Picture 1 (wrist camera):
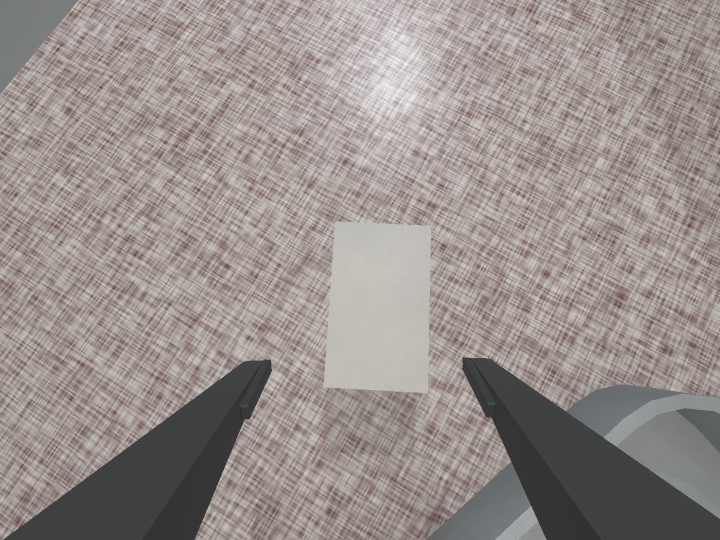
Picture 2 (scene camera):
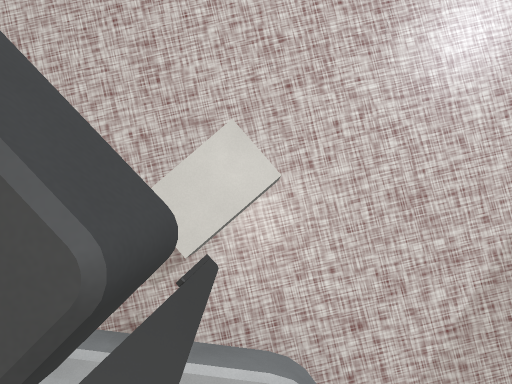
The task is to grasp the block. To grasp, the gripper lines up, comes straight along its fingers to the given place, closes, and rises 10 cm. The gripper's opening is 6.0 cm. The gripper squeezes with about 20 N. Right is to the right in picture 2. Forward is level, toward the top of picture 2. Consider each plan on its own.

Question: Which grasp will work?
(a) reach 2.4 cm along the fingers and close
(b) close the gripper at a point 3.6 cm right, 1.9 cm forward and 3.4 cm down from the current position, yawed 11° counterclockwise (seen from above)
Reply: (b)
